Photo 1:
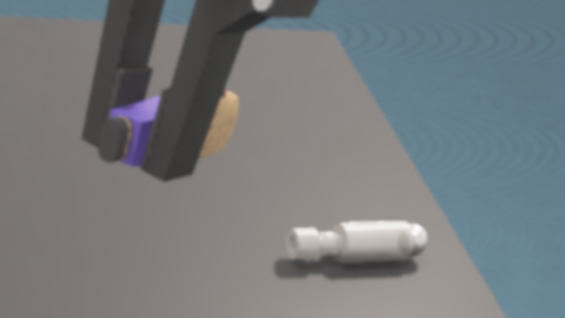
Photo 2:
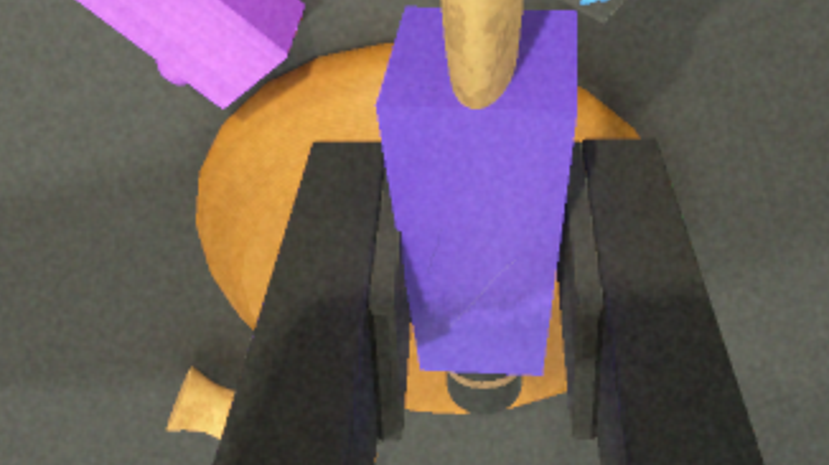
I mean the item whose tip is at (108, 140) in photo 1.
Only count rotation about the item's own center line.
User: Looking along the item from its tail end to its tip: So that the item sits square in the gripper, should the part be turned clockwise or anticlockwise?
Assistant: Anticlockwise
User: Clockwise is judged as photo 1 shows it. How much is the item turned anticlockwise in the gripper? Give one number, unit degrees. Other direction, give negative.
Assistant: 4
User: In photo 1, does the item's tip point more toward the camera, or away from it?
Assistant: Toward
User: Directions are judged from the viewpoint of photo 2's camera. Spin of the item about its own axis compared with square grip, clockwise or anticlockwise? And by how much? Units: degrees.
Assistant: Clockwise, 4°
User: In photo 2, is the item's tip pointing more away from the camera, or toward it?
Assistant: Away
